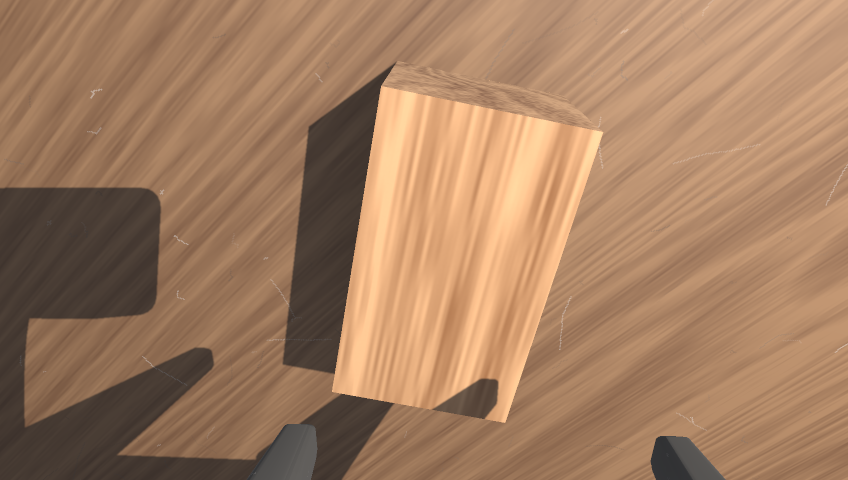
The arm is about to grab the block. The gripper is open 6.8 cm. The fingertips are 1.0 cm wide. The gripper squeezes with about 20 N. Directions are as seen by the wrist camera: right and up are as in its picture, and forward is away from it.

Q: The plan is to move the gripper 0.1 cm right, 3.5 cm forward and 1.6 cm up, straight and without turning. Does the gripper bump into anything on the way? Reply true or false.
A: false

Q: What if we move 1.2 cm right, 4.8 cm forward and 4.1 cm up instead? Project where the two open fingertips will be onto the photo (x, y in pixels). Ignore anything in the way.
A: (391, 238) and (627, 244)

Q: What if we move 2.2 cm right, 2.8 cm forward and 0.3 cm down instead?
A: (425, 411) and (695, 420)

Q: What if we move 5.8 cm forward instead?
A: (353, 371) and (574, 377)

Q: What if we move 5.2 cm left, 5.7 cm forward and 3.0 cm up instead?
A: (183, 274) and (404, 279)

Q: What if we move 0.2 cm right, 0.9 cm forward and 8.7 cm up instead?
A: (332, 32) and (643, 36)
